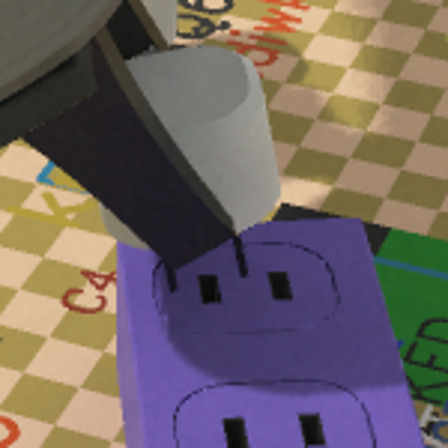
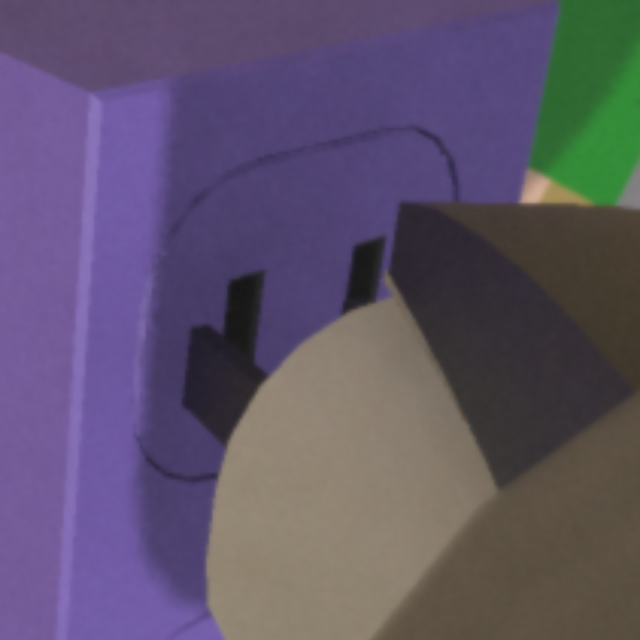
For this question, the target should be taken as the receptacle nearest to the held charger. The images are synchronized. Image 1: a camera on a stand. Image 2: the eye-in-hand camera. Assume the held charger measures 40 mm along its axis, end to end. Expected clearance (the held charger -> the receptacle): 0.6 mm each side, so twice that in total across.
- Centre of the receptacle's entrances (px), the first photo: (244, 287)
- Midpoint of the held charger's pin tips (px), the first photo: (207, 274)
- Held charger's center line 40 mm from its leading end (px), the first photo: (167, 92)
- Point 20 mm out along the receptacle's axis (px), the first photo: (248, 196)
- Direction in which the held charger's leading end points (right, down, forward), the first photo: [0.19, 0.77, 0.60]
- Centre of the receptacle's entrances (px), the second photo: (303, 306)
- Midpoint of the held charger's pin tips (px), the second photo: (269, 348)
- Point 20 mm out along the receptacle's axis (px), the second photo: (513, 416)
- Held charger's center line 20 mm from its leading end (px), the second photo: (439, 490)
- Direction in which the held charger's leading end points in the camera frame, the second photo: [-0.38, -0.47, 0.80]
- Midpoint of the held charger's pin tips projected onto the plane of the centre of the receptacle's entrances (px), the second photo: (236, 330)
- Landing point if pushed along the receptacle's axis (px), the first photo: (207, 290)
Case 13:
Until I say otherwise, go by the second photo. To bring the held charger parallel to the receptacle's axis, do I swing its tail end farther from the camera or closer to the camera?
Farther
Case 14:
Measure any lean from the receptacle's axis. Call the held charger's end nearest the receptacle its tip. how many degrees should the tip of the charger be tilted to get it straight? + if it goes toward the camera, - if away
+9°
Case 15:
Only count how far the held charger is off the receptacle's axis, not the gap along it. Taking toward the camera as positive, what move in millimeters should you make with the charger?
-5.5 mm
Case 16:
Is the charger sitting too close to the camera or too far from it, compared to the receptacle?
Too close
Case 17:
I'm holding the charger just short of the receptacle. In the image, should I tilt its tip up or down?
Down
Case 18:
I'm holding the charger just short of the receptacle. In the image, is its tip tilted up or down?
Up
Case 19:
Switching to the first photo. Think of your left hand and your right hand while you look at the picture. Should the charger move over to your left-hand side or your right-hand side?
It should move over to the right-hand side.
